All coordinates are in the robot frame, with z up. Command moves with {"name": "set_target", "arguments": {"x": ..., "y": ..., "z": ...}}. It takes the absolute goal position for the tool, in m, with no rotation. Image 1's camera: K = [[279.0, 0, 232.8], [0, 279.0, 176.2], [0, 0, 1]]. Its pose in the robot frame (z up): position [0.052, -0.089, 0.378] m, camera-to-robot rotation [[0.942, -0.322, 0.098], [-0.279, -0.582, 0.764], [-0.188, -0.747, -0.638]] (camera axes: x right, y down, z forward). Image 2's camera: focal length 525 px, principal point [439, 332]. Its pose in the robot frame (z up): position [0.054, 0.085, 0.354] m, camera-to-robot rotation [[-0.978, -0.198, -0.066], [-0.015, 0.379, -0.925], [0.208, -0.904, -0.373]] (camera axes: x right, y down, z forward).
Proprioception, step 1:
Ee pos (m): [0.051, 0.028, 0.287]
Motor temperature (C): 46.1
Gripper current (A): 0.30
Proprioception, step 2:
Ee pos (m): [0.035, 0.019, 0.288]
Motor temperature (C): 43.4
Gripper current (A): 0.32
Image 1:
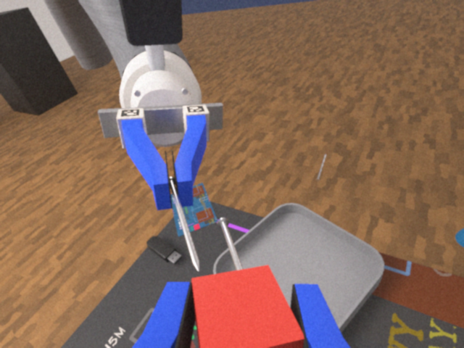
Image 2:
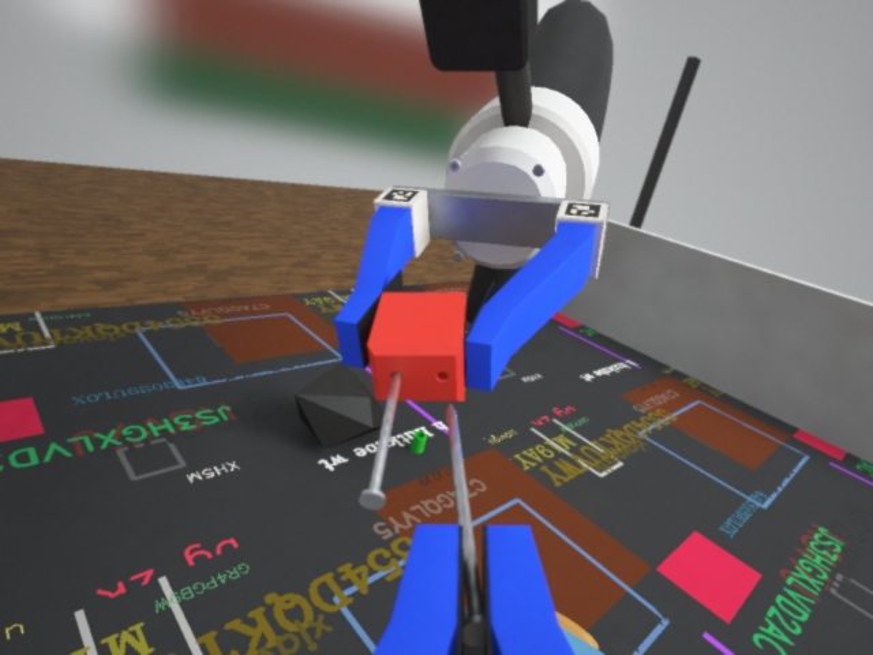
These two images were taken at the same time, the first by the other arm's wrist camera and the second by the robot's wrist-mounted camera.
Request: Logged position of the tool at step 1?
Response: [0.051, 0.028, 0.287]
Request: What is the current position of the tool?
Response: [0.035, 0.019, 0.288]
